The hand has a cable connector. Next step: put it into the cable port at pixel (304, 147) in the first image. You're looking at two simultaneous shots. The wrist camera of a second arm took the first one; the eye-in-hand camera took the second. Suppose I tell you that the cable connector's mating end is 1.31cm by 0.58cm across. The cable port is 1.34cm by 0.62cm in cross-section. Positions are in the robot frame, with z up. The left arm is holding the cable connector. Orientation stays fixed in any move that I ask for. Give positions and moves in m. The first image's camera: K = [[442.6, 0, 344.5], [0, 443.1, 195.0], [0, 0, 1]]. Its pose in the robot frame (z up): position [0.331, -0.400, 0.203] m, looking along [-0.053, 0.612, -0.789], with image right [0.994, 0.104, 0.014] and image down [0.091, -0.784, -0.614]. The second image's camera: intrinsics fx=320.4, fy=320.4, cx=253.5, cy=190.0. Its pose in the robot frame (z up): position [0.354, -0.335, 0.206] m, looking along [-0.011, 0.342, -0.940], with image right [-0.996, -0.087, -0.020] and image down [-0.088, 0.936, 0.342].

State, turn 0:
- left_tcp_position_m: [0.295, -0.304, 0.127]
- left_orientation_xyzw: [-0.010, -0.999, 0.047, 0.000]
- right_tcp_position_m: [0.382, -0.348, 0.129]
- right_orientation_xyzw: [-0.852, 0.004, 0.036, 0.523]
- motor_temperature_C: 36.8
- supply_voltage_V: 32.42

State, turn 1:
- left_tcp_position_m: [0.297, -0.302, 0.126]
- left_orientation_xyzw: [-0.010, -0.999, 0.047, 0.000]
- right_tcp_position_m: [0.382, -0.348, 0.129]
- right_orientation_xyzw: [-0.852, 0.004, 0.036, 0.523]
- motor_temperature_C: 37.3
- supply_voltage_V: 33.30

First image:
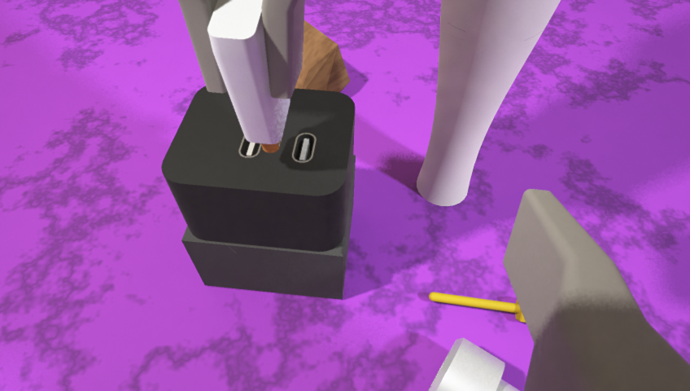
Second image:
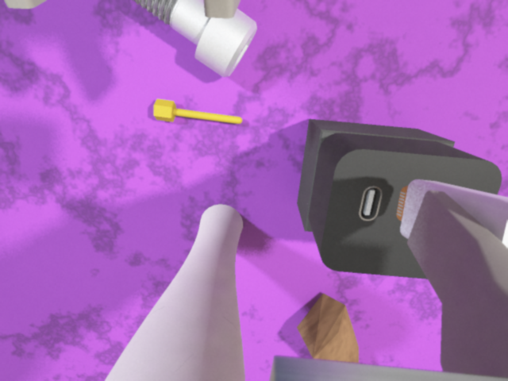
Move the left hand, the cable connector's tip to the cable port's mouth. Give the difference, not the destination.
[0.009, 0.005, -0.009]
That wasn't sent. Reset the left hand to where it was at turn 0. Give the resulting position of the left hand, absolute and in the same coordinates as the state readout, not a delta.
[0.295, -0.304, 0.127]
